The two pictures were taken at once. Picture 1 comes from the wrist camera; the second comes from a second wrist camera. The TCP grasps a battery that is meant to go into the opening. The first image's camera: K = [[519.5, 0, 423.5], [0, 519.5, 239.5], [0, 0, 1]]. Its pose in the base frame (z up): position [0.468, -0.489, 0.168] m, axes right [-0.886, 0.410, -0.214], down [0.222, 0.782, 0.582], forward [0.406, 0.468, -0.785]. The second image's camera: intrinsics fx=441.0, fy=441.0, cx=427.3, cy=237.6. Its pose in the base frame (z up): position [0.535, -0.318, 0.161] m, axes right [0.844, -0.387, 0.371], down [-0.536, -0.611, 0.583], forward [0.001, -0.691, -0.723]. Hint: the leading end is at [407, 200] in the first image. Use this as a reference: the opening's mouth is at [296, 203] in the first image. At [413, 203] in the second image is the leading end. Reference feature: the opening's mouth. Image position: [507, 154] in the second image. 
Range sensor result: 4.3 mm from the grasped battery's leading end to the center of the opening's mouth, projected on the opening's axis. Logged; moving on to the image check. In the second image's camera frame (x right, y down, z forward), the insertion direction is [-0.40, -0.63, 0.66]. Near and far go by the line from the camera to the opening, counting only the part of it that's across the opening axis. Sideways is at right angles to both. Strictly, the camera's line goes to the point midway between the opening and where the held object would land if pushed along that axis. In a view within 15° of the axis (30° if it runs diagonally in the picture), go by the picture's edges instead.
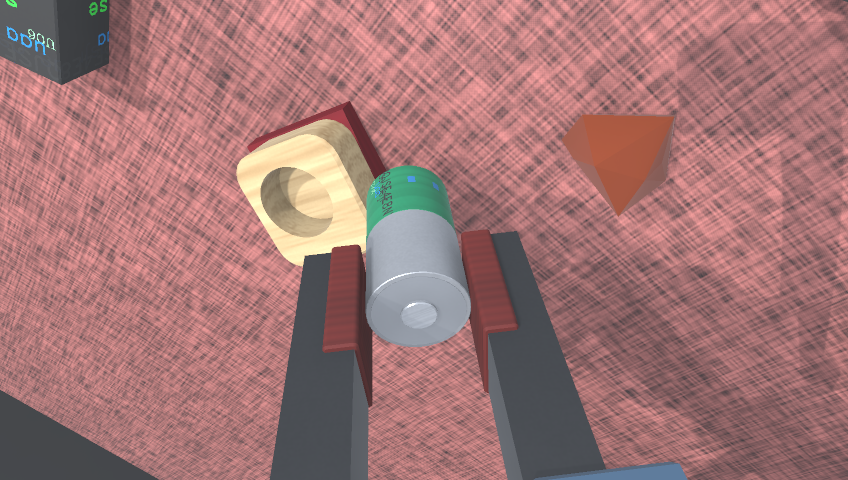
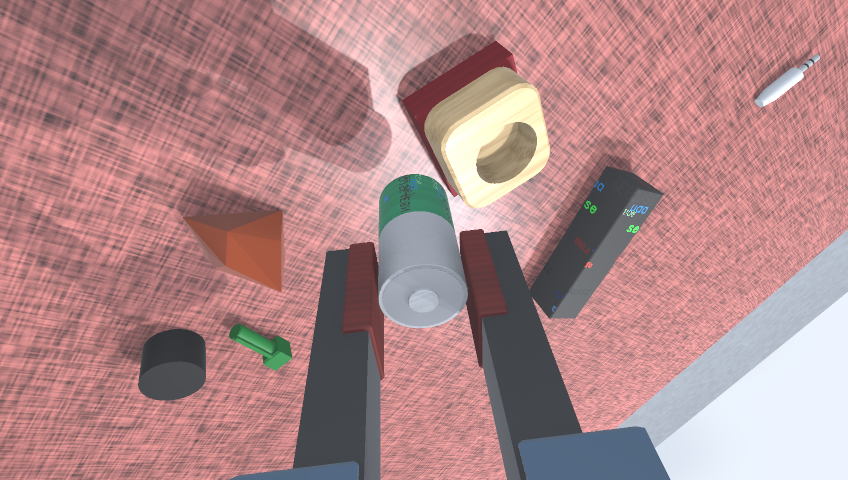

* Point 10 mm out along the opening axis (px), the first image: [283, 216]
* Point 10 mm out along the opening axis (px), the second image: [520, 167]
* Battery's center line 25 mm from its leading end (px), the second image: [417, 245]
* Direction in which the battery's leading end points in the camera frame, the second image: [-0.08, -0.61, 0.79]
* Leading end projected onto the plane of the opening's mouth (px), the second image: [409, 197]
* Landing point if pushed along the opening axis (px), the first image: [411, 194]

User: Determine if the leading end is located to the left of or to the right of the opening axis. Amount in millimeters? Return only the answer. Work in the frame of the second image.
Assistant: Left, 39.7 mm

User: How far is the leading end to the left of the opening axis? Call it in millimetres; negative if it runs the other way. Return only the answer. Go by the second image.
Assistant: 39.7

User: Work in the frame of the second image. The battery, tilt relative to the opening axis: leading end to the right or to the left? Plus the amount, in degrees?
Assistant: Right, 12 degrees

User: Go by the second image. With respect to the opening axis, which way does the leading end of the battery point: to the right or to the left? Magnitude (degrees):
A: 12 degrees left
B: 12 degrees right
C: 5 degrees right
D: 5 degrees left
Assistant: B

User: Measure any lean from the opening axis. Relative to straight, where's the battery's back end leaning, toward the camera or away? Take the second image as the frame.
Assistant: It's leaning toward the camera.

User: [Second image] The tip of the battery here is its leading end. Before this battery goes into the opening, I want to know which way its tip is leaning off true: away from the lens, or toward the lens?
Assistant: Away from the lens

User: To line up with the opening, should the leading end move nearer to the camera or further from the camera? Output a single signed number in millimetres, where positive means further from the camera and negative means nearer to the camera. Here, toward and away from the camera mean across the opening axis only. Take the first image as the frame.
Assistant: 32.9

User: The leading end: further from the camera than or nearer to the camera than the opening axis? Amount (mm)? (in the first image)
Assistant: Nearer, 32.9 mm
